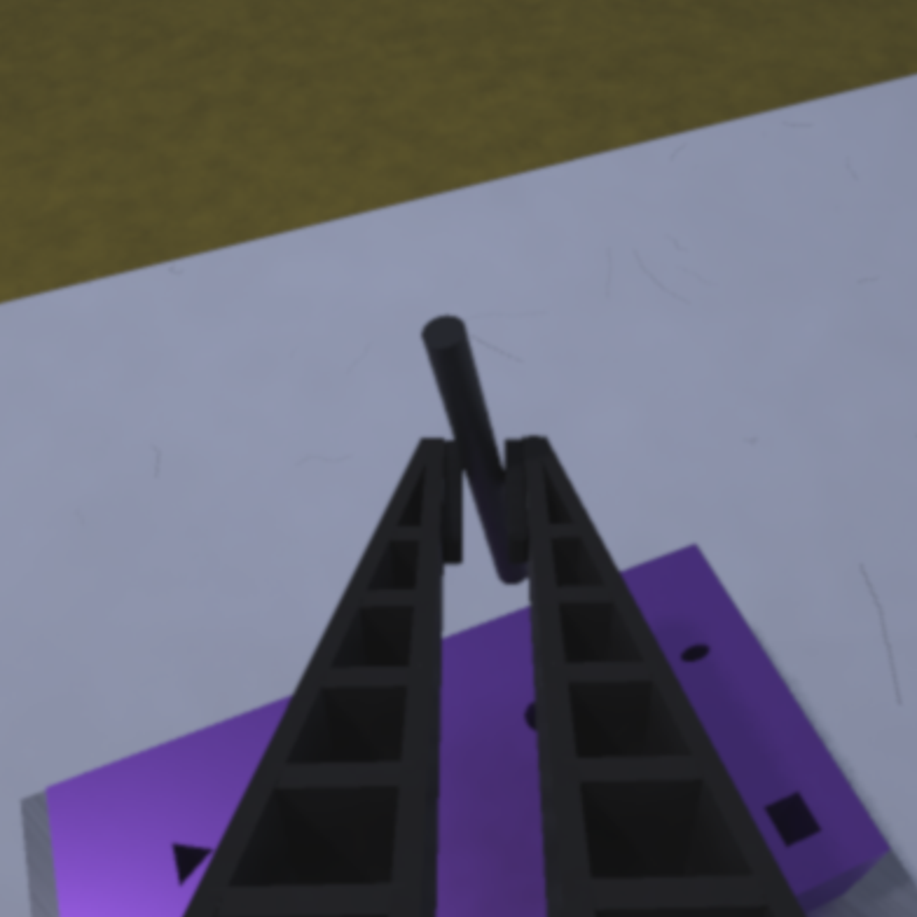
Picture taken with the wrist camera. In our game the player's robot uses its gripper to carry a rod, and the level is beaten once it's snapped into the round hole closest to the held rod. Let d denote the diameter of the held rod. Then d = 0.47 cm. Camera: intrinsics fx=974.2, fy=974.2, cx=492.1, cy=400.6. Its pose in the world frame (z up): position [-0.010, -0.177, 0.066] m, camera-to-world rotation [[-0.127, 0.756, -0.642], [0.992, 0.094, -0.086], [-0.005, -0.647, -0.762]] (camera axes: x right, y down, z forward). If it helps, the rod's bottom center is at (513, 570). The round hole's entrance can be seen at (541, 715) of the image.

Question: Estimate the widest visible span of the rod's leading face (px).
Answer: 33 px
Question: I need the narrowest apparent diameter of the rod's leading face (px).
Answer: 29 px
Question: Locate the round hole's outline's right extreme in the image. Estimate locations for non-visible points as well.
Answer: (557, 717)
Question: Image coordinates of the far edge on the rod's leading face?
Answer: (513, 556)
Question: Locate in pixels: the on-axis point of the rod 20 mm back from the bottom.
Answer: (490, 491)
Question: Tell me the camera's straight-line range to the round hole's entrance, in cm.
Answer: 16.8 cm
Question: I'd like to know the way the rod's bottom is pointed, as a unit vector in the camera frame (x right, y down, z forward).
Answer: [0.16, 0.63, 0.76]
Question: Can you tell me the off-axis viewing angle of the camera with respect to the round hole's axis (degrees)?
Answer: 23°
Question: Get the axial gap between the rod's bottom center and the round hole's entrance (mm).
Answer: 33.7 mm
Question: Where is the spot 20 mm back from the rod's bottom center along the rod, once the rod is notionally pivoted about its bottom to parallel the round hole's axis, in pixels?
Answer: (514, 489)
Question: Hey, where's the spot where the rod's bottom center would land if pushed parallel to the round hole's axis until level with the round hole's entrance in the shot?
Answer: (510, 673)
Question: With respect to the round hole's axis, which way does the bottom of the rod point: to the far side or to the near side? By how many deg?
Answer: Far side, 1°
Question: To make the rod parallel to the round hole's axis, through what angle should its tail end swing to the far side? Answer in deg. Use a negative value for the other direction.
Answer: +1
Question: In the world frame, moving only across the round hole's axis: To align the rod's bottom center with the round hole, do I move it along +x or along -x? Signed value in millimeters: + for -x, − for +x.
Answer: -6.8
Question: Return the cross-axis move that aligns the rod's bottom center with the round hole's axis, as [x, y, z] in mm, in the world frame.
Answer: [6.8, 5.8, 0.0]
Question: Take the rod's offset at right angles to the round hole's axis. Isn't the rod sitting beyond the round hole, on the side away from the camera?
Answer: Yes
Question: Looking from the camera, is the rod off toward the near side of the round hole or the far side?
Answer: Far side
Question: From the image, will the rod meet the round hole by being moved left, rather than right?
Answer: No
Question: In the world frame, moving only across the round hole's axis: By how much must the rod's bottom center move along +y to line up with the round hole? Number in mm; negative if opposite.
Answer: +5.8
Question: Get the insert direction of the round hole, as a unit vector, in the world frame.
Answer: [0.00, 0.00, -1.00]
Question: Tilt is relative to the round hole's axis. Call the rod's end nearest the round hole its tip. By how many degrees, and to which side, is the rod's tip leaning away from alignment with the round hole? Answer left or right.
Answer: 9 degrees, right
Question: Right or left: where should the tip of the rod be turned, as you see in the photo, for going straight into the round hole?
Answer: left
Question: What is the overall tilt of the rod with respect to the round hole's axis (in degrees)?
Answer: 9°
